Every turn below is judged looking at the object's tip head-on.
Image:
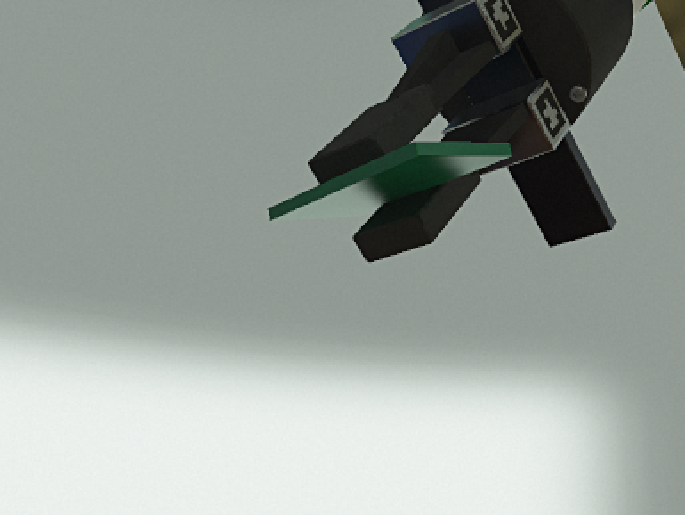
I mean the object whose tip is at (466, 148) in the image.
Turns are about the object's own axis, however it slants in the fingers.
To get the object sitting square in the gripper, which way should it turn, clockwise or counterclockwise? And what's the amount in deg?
counterclockwise, 30.5°
